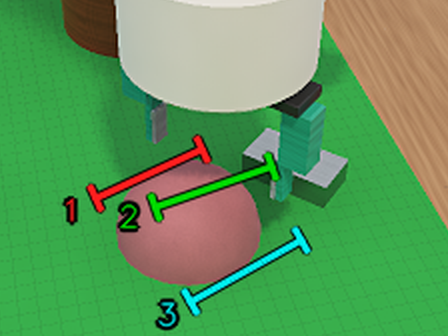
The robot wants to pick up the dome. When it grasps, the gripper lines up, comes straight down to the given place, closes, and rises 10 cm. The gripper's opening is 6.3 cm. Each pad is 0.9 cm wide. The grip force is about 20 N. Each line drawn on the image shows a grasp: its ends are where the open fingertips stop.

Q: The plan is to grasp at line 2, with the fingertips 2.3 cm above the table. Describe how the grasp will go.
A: A finger hits the dome on the way in.
